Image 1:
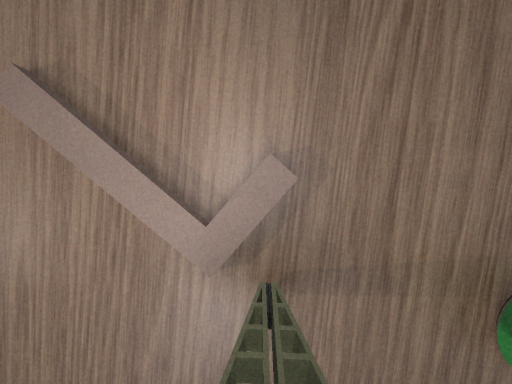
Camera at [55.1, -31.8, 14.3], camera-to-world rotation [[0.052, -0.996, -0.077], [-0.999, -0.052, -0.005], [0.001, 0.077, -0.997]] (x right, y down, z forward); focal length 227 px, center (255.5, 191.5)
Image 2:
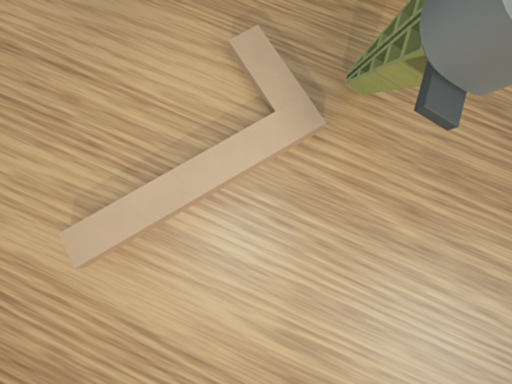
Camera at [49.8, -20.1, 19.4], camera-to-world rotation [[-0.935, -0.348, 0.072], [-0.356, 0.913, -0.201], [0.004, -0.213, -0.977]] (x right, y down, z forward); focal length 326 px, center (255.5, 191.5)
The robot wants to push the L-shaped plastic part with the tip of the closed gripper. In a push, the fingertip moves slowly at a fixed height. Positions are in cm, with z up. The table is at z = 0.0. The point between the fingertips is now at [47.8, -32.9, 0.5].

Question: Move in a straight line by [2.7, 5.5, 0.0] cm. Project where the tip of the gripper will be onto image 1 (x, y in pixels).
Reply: [182, 244]

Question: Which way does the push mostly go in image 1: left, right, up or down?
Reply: left

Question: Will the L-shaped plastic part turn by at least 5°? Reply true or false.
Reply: true
